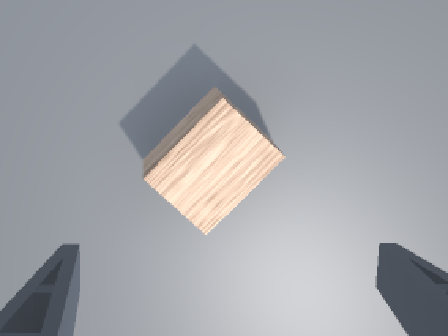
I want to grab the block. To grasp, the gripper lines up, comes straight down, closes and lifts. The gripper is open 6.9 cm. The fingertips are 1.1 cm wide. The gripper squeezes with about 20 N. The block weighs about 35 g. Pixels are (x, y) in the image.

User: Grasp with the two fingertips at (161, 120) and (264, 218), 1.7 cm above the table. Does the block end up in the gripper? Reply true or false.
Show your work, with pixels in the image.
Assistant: Way in: clear.
The fingers overlap it by 1.2 cm from their tips.
Width at the pads: 3.9 cm
Once gripped, the pads press on it head-on.
Weight: about 35 g
Center of mass: (210, 158), 0.3 cm horizontally from the middle of where it's gripped
The pads can hold that.
Answer: true
